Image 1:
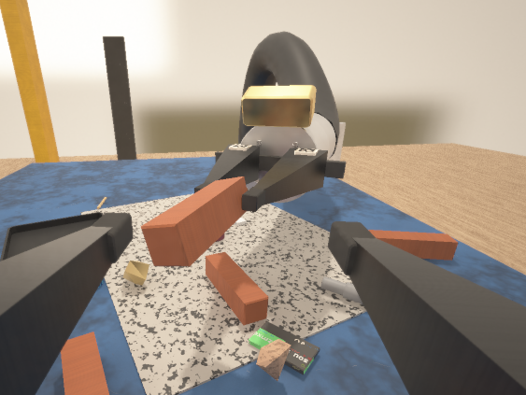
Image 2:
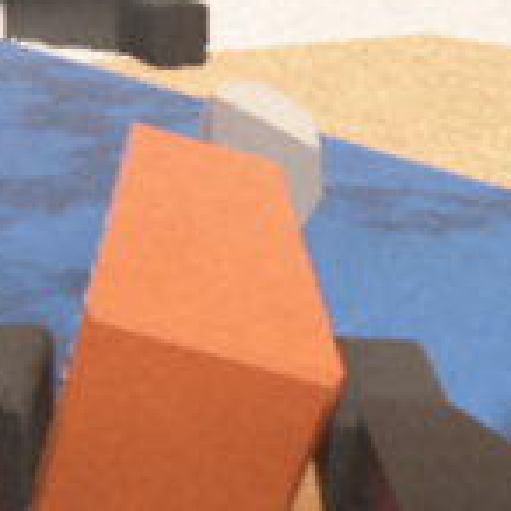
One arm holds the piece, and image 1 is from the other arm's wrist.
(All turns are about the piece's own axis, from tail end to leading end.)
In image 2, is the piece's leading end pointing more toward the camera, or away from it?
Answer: Away
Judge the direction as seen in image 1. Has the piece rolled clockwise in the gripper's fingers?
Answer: No
